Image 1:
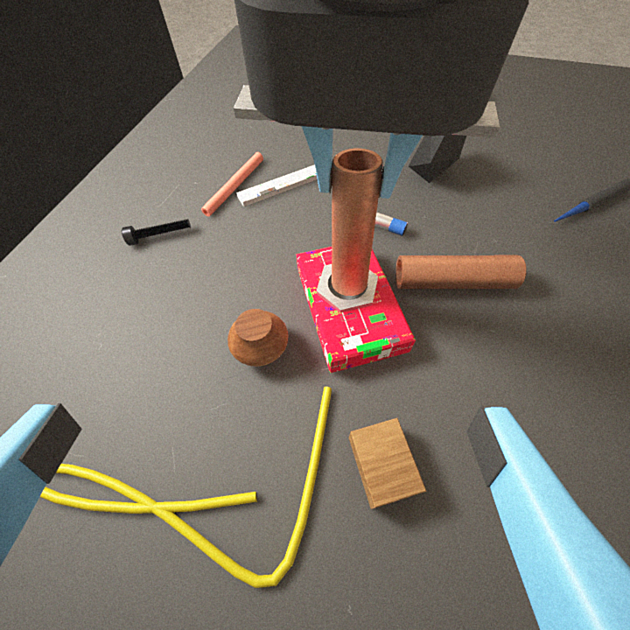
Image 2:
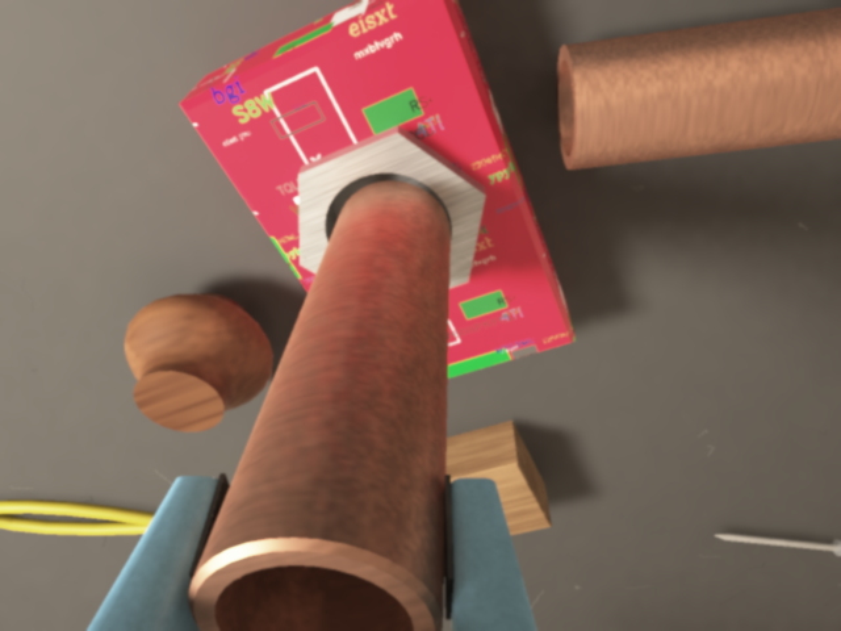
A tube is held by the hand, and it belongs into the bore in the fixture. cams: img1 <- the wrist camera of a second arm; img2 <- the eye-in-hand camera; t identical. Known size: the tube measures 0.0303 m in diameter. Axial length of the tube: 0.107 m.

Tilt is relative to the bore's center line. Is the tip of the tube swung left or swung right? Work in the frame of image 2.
It's swung right.
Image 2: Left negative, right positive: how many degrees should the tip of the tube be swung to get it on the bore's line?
-2°
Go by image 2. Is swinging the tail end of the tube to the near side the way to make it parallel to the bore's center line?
No
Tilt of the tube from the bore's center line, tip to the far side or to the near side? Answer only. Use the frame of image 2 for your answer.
Far side
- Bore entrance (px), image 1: (347, 283)
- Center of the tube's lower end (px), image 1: (349, 282)
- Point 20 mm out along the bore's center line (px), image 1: (349, 268)
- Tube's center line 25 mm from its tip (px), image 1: (351, 260)
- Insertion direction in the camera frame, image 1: [0.02, 0.51, 0.86]
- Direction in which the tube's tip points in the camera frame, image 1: [0.03, 0.60, 0.80]
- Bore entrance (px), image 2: (388, 231)
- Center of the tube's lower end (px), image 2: (393, 235)
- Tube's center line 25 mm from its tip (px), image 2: (384, 281)
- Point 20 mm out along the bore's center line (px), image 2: (383, 274)
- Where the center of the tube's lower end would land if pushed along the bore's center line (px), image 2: (394, 231)
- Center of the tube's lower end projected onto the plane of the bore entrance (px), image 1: (349, 283)
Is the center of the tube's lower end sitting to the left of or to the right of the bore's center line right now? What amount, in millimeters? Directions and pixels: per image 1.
1.5 mm right
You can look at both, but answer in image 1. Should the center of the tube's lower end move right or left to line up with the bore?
Left
